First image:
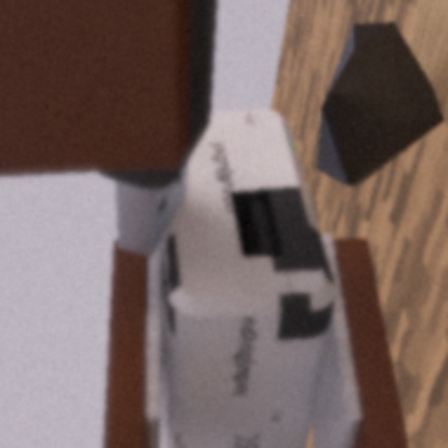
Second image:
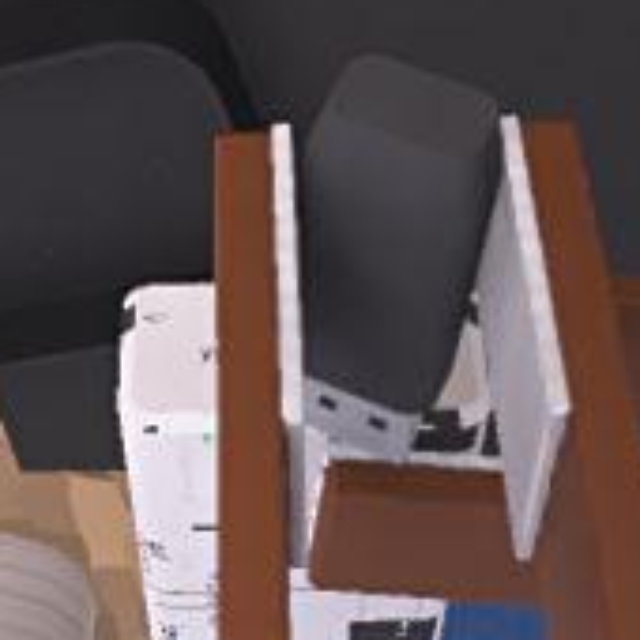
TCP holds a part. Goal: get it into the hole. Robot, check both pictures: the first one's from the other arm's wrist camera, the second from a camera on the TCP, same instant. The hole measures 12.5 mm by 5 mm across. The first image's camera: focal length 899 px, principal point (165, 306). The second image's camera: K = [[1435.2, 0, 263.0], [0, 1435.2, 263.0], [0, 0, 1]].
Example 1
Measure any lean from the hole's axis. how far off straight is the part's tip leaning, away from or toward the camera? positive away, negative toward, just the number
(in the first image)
+3°

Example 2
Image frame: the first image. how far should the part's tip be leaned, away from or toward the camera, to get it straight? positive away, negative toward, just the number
-3°

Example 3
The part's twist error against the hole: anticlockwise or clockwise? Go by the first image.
The twist error is clockwise.

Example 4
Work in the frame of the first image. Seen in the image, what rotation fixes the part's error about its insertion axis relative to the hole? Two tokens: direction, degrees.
anticlockwise 26

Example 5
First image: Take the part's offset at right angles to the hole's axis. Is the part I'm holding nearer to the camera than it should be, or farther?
It's nearer than it should be.

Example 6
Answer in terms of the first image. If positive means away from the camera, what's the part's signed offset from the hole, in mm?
-0.9 mm

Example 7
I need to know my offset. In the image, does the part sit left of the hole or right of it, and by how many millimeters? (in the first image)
Left of it, 12.6 mm

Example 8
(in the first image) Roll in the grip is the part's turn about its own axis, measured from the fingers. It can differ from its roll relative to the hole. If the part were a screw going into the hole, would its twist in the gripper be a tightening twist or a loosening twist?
It would be a tightening twist of 26 degrees.

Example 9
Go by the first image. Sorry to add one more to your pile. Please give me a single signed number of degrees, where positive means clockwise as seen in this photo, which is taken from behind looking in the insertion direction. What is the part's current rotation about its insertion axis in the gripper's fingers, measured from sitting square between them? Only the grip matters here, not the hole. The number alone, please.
26

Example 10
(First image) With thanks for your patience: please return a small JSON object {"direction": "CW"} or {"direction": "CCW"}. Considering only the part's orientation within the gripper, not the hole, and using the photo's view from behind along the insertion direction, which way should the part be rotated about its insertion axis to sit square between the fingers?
{"direction": "CCW"}
